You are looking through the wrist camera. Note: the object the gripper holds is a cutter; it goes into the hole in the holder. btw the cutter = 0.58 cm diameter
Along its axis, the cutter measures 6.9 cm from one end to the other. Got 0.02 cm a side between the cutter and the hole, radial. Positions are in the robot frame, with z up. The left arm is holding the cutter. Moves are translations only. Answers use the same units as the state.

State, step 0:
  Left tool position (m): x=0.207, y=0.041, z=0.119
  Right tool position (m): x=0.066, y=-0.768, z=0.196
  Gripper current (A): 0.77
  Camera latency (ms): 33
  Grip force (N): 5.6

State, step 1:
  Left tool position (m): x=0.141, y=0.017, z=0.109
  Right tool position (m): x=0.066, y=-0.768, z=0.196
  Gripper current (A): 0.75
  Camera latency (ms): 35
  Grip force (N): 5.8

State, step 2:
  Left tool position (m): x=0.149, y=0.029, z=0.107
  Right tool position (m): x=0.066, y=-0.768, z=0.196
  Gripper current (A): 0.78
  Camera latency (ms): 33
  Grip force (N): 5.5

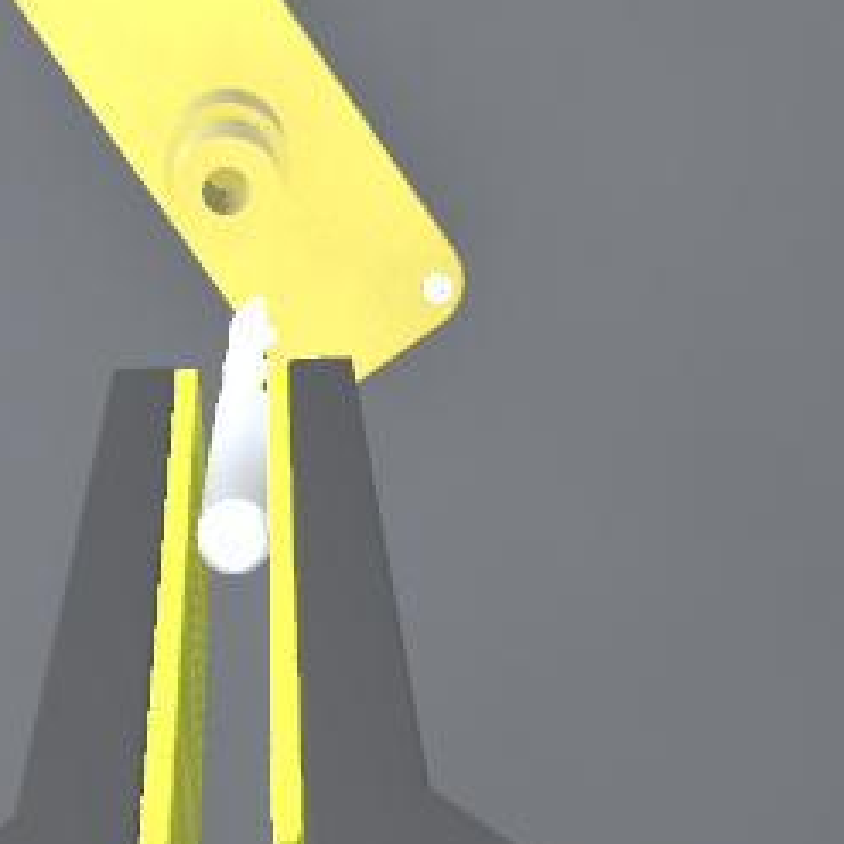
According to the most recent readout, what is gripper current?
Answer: 0.78 A
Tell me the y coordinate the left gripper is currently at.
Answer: 0.029 m
